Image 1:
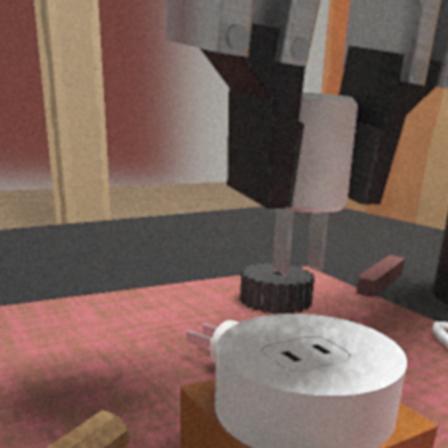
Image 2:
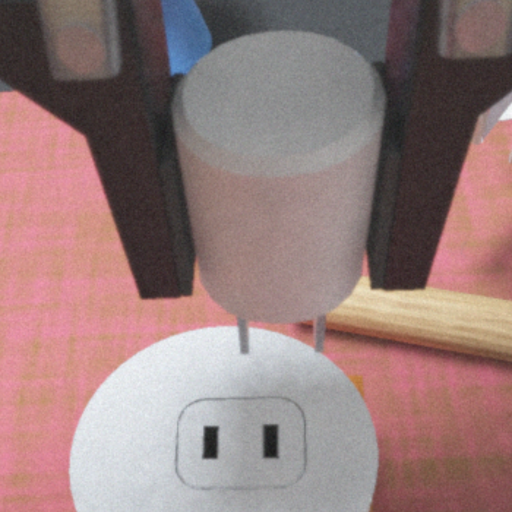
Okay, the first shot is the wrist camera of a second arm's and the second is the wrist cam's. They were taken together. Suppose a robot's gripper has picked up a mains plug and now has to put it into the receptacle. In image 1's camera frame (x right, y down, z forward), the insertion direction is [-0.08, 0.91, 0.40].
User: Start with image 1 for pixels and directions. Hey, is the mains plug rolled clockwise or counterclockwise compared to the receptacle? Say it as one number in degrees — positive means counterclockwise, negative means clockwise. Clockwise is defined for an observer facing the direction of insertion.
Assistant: 0

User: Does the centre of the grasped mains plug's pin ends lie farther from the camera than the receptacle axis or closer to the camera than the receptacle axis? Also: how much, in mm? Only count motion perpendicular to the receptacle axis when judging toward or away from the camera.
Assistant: 8.2 mm closer

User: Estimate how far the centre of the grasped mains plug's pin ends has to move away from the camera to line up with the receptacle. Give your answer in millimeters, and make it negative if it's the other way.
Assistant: +8.2
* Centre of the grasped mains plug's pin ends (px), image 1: (298, 270)
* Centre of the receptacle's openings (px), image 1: (306, 352)
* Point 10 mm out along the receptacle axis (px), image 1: (309, 325)
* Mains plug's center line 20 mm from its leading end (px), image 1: (303, 201)
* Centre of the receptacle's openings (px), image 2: (240, 441)
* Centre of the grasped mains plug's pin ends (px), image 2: (281, 339)
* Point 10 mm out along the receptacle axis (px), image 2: (237, 417)
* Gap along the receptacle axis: 30.6 mm
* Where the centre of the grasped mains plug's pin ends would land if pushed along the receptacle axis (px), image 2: (283, 427)
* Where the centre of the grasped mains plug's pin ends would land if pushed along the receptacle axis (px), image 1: (290, 361)

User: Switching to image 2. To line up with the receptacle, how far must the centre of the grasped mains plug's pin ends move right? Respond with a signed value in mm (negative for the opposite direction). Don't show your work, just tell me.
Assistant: -9.2

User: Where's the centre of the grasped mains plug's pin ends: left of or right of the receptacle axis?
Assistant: Right
